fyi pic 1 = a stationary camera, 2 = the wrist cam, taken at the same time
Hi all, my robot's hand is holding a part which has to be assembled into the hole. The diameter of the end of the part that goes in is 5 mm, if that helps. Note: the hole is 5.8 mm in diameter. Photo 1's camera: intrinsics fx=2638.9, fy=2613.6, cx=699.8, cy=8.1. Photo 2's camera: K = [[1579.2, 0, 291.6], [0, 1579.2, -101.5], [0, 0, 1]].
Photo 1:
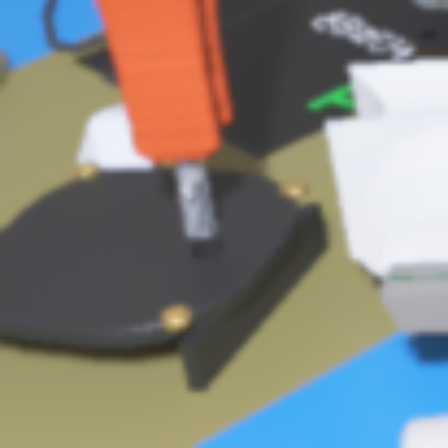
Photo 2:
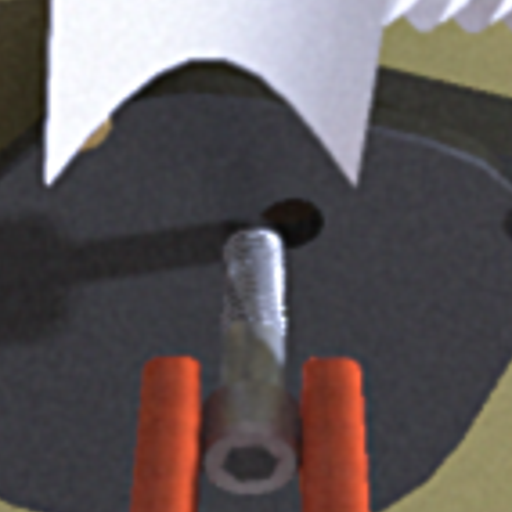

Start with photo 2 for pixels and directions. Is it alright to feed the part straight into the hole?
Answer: No. Swing the part's rear end 6.1 deg to the right, pivoting on its leading end. Shift the part 4 mm to the right and 1 mm toward the viewer. Then push it straight in.
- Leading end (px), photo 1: (202, 232)
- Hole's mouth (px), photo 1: (207, 249)
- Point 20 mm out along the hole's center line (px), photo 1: (185, 148)
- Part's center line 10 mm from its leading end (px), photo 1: (192, 180)
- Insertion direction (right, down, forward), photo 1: [0.10, 0.89, 0.44]
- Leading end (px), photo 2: (253, 249)
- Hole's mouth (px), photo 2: (290, 223)
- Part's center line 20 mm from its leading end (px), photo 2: (250, 438)
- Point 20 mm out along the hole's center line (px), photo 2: (322, 408)
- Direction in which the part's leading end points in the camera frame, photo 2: [-0.01, -0.52, 0.86]
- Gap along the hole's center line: 2 mm
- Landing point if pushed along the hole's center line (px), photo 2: (251, 236)
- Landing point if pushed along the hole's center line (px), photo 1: (203, 240)
